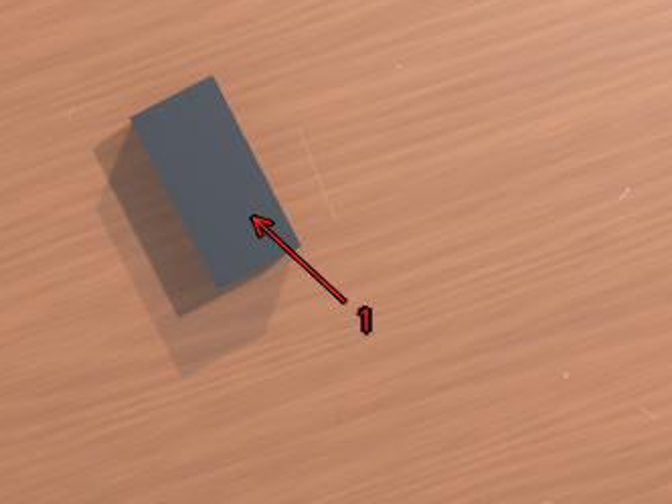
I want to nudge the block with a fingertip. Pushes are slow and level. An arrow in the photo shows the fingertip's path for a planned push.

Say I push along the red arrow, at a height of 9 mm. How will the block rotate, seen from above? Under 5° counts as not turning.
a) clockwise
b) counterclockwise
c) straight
c
